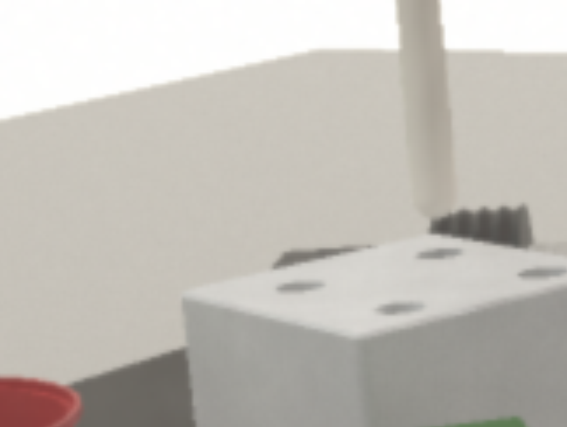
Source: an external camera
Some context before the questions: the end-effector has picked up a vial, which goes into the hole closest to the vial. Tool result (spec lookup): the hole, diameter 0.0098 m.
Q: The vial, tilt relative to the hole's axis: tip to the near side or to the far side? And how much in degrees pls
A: 4 degrees to the near side
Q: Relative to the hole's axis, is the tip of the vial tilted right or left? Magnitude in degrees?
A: 0 degrees
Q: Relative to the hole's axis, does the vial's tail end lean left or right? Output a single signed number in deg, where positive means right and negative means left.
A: 0
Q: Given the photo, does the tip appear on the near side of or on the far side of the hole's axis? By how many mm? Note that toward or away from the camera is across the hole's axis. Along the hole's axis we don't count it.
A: Hard to tell from this view: probably between 5.0 mm to the near side and 10.0 mm to the far side. A closer look or another angle would help.
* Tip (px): (436, 218)
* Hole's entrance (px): (439, 253)
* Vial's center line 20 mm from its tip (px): (427, 118)
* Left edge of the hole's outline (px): (415, 256)
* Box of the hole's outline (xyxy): [415, 248, 463, 259]
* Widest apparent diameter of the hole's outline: 49 px
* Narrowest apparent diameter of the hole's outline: 10 px
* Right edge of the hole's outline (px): (463, 251)
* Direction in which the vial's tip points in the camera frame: [0.09, 0.98, 0.17]
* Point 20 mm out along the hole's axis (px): (430, 155)
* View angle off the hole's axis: 79 degrees
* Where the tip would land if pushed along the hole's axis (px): (439, 256)
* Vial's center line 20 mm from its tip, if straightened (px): (427, 119)
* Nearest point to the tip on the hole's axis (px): (436, 216)
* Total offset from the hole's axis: 2.7 mm
